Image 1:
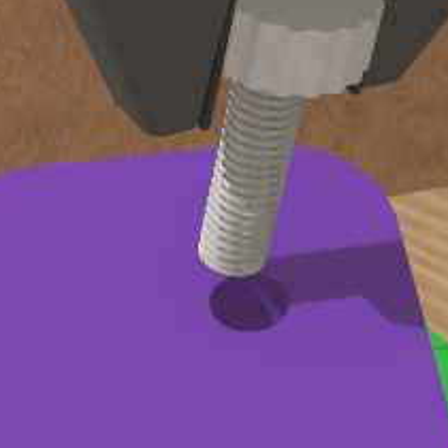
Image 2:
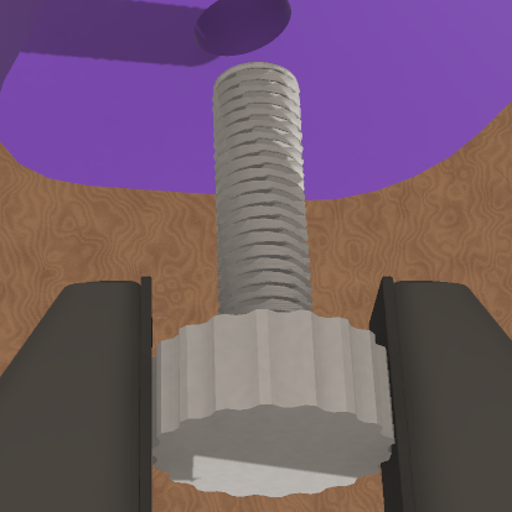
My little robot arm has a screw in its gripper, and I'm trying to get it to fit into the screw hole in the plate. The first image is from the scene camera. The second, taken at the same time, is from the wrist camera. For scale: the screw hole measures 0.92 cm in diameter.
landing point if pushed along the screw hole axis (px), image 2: (241, 45)
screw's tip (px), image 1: (231, 255)
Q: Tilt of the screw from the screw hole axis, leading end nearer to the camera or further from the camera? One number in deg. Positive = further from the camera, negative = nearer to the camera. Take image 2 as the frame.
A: 4
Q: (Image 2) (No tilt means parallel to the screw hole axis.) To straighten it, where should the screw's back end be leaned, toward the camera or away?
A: It should be leaned away from the camera.
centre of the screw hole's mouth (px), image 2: (242, 23)
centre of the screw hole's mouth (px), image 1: (249, 302)
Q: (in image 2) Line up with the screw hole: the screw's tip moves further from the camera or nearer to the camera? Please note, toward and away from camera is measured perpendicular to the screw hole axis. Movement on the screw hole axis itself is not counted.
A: nearer
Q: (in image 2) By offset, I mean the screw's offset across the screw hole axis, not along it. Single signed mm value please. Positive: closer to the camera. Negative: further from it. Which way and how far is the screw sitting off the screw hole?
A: -3.2
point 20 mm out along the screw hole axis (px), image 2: (304, 205)
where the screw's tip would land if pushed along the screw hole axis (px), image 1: (232, 285)
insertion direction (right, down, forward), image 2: [-0.23, -0.84, 0.49]
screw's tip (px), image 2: (255, 86)
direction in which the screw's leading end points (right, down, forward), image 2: [0.00, -0.86, 0.50]
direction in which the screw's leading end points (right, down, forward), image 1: [-0.21, 0.75, 0.63]
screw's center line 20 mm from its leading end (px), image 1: (264, 109)
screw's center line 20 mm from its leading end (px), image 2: (263, 277)
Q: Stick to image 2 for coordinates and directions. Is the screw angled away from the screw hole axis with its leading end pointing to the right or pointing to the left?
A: right
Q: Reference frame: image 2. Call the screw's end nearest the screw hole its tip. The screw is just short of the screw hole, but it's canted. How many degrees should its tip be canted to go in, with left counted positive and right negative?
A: +13°
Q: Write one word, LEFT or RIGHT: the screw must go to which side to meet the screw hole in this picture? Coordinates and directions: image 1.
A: RIGHT
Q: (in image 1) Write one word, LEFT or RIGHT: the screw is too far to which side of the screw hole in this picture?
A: LEFT
